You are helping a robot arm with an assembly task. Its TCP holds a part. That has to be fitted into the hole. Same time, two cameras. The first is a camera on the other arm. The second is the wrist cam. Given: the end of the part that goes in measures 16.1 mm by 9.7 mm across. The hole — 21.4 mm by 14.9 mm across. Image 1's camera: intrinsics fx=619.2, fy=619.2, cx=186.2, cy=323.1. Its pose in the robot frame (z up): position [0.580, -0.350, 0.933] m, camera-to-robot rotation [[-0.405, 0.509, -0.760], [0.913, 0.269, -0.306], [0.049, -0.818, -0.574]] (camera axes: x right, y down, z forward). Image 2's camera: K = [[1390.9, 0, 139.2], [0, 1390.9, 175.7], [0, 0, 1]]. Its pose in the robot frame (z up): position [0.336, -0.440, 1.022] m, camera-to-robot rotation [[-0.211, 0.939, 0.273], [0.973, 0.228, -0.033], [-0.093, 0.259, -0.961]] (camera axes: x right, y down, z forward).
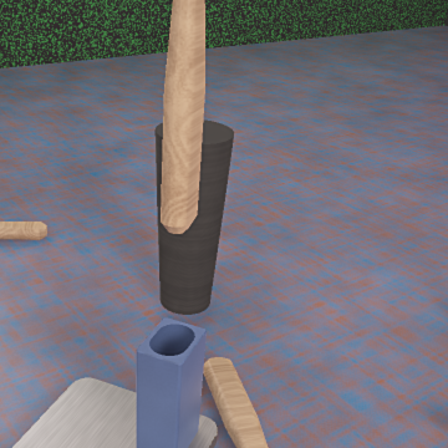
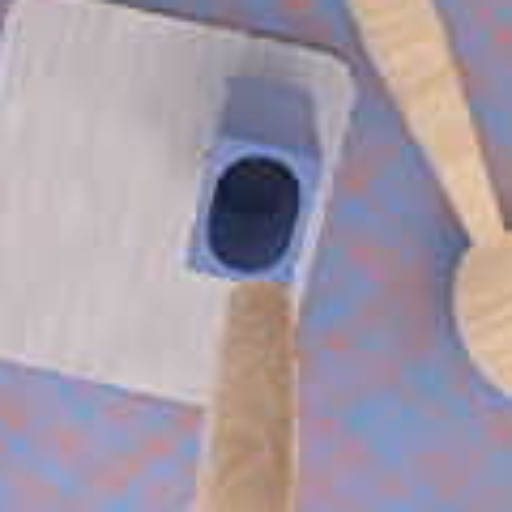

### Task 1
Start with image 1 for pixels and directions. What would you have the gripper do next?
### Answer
It's lined up and straight, so guide it straight in.

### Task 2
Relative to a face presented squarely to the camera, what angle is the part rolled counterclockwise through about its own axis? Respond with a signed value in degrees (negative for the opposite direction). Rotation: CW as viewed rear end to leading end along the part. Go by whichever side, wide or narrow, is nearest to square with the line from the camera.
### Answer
-23

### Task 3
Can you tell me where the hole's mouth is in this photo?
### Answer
[172, 339]

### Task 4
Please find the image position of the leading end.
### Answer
[178, 227]

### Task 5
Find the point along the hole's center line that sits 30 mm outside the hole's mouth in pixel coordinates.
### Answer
[175, 272]

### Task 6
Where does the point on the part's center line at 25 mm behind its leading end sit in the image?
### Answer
[181, 156]

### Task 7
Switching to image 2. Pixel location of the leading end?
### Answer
[252, 323]

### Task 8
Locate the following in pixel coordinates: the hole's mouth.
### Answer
[253, 214]

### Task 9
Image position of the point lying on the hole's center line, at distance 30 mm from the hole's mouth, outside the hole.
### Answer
[250, 271]

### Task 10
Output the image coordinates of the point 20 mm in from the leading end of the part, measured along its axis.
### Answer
[250, 380]

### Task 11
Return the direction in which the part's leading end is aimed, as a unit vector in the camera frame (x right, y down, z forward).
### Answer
[0.09, -0.26, 0.96]

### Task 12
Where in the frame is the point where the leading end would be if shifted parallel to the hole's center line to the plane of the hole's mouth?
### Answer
[257, 222]

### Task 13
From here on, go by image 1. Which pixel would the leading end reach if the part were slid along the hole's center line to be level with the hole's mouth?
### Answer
[173, 341]
